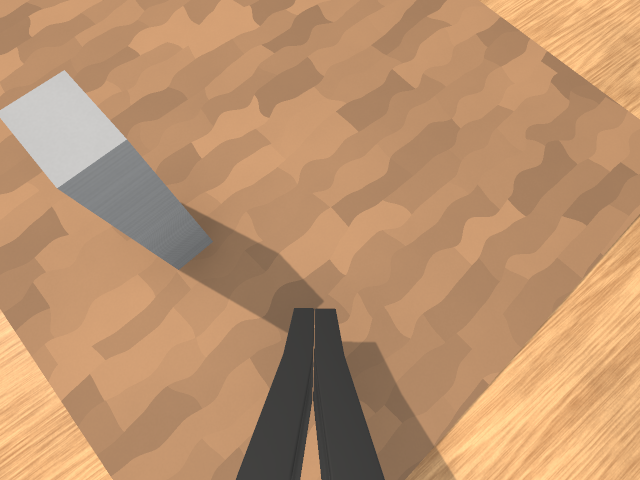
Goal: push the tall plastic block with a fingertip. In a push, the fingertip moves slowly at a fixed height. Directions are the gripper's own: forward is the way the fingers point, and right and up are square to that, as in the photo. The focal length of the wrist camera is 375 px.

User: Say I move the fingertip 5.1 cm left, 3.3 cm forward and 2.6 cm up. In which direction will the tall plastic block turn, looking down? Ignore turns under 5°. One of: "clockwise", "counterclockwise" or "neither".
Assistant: counterclockwise

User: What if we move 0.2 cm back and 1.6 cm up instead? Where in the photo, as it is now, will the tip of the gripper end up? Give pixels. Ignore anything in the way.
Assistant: (314, 302)

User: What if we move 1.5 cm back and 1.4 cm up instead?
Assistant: (314, 338)

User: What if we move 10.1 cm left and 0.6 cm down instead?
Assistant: (35, 338)

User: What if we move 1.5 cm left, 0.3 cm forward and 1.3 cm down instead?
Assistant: (274, 348)
